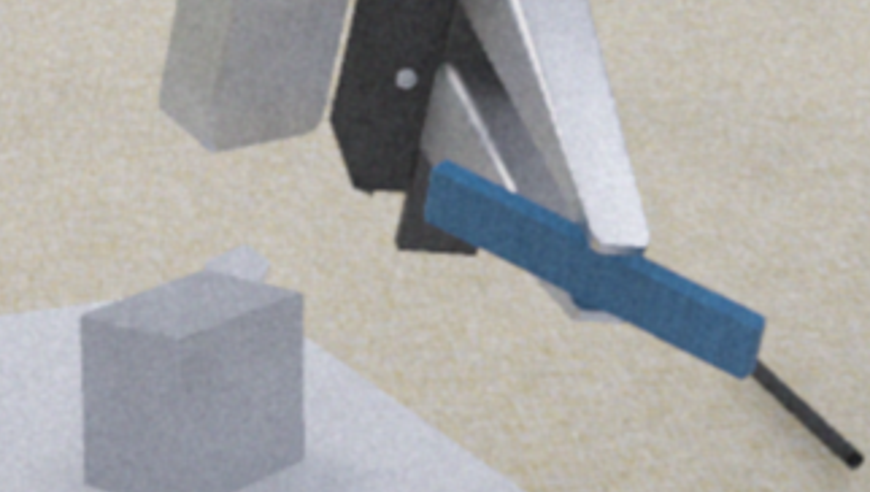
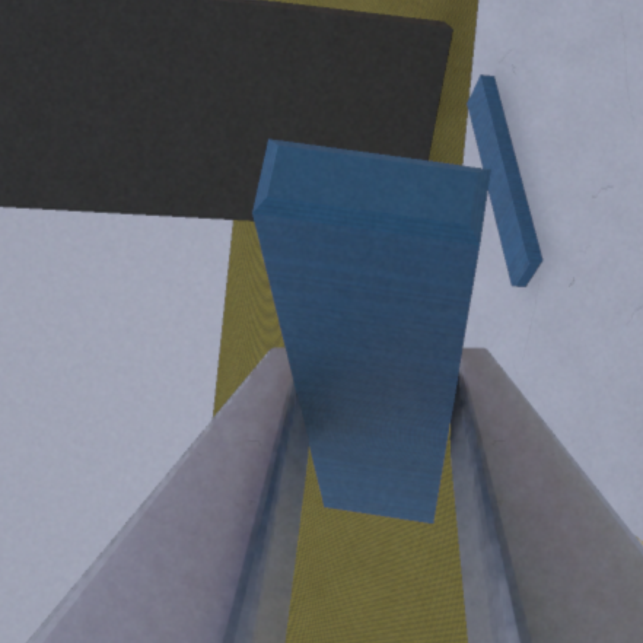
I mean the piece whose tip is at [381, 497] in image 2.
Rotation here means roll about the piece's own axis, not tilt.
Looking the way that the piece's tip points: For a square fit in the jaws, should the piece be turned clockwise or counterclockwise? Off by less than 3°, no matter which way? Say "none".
Counterclockwise
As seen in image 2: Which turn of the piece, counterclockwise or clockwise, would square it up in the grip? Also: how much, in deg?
9° counterclockwise
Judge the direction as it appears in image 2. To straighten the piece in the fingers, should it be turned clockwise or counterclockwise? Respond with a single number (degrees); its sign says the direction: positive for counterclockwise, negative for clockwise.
9
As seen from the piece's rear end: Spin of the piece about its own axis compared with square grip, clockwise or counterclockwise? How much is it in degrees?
9° clockwise
